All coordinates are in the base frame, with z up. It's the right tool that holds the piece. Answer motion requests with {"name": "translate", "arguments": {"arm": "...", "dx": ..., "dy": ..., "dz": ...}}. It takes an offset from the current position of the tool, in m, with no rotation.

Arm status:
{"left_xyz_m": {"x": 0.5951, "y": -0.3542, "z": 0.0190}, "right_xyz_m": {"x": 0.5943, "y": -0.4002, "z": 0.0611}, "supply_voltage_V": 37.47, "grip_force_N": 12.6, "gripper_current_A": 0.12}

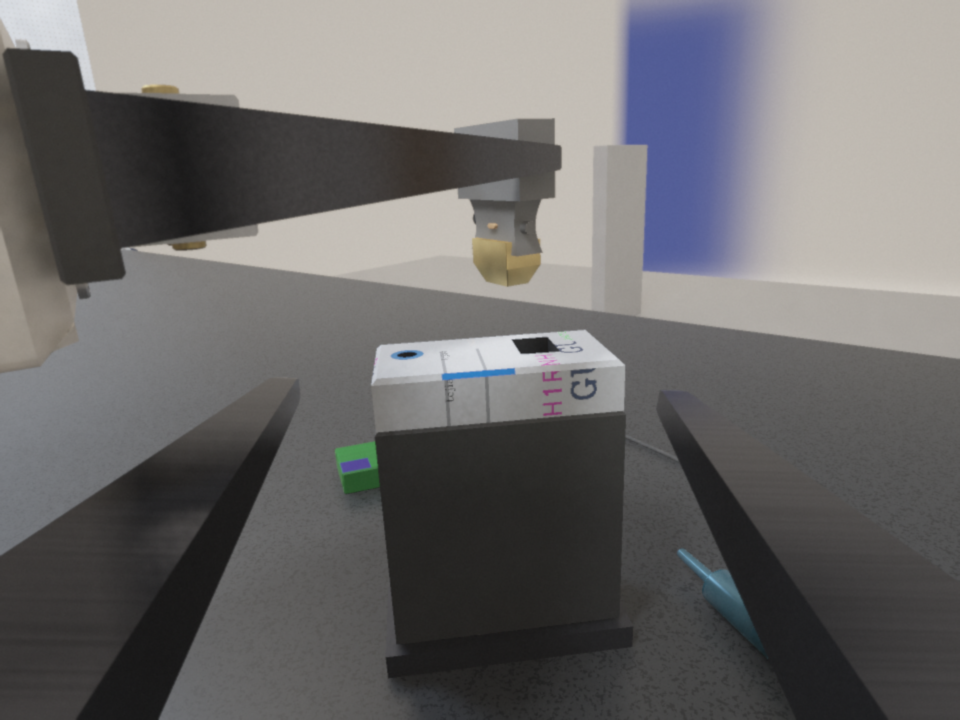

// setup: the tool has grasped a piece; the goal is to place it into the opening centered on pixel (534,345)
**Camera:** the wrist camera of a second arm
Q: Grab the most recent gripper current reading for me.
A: 0.12 A
